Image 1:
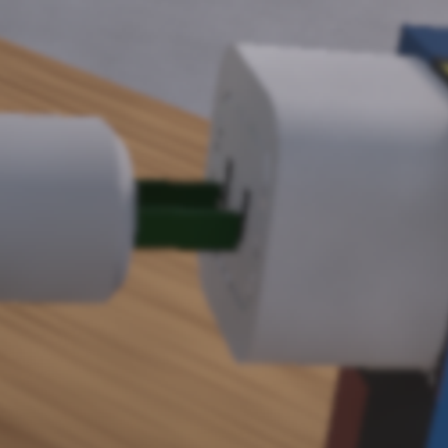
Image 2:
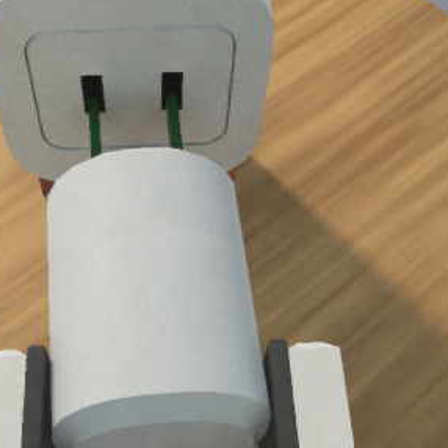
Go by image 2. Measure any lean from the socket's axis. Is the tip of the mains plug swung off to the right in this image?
No.

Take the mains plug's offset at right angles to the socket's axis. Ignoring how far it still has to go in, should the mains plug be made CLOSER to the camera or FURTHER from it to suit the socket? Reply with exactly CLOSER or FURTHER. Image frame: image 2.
CLOSER

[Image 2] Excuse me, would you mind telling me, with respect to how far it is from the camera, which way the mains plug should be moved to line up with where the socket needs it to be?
Nearer the camera

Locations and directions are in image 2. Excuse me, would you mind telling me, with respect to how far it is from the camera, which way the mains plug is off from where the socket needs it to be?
Too far from the camera
